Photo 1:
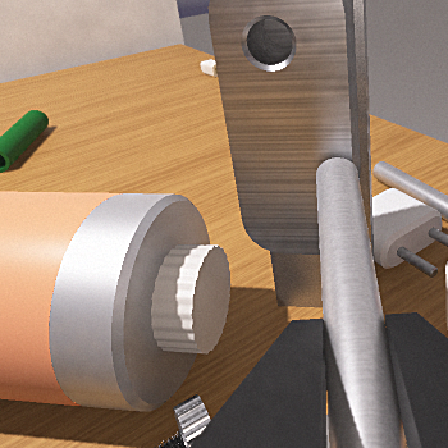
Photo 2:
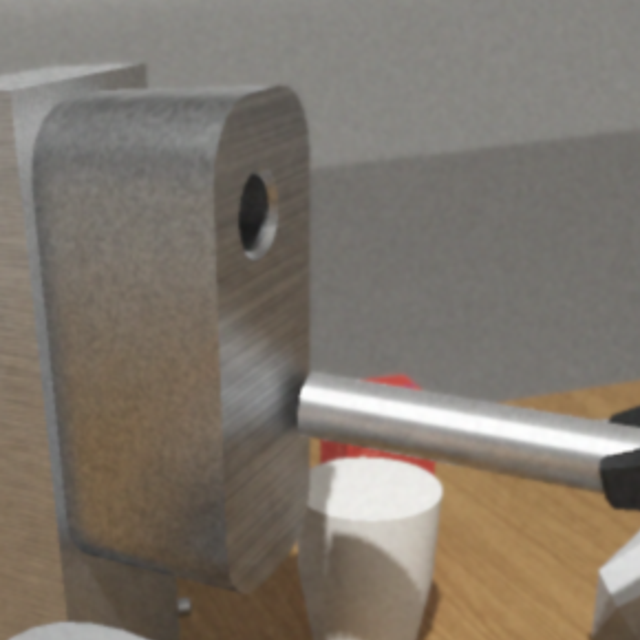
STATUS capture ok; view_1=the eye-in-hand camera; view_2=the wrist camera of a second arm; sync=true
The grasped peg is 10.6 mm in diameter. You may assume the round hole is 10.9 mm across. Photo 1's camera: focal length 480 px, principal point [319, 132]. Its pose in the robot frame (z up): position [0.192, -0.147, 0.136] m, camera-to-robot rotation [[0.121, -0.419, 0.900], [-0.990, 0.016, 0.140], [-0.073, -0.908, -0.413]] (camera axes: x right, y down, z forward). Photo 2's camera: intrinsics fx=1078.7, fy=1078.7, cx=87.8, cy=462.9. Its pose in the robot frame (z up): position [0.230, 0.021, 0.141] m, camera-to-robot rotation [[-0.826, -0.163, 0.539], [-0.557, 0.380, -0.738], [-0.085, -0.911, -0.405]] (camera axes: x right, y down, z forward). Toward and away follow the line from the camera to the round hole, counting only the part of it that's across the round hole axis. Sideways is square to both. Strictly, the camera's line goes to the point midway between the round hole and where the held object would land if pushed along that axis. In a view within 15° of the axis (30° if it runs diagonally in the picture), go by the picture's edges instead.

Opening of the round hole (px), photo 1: [268, 43]
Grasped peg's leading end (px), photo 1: [336, 175]
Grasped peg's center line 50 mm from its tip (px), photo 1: [357, 353]
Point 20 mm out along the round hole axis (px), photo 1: [246, 70]
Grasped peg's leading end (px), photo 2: [306, 403]
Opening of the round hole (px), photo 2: [259, 213]
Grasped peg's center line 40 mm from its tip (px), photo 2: [567, 451]
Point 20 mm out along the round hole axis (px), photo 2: [396, 219]
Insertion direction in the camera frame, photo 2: [-0.83, -0.16, 0.54]
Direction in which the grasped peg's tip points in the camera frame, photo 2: [-0.90, -0.20, 0.38]
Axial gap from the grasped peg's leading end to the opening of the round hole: 1.1 mm
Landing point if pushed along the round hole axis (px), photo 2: [300, 402]
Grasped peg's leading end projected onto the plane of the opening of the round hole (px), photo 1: [337, 172]

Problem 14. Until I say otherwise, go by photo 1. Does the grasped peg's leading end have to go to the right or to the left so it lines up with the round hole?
Left

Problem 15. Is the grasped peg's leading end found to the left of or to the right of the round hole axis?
Right

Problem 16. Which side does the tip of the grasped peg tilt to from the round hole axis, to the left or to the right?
Left

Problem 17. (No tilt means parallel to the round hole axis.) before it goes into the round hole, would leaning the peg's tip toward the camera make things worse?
yes

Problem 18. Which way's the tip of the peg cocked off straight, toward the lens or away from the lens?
Toward

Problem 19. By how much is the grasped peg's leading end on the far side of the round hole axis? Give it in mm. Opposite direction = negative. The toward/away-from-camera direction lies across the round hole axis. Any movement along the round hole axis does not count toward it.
25.1

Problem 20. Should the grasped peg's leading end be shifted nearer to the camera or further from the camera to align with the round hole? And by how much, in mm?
Nearer, 25.1 mm

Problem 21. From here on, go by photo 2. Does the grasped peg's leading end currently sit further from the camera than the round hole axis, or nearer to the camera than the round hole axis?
Further

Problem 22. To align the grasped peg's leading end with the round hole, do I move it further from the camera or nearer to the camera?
Nearer
